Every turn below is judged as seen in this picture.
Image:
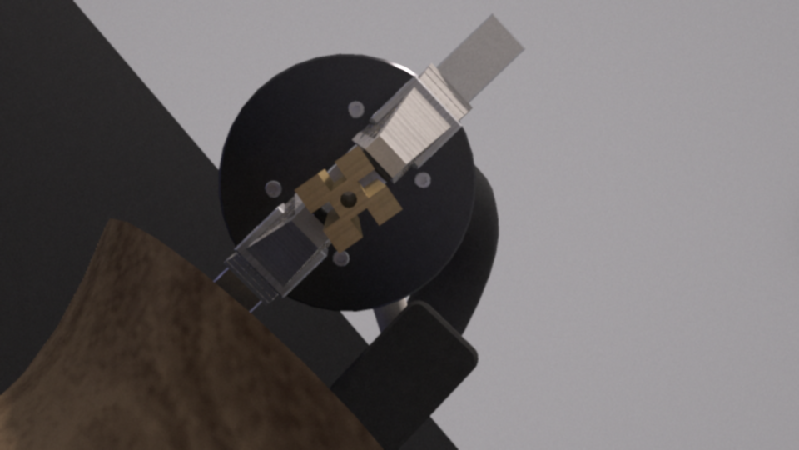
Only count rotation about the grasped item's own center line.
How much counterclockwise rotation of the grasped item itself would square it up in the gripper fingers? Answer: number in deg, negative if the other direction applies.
9
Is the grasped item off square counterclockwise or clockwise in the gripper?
clockwise
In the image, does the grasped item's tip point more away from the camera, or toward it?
toward
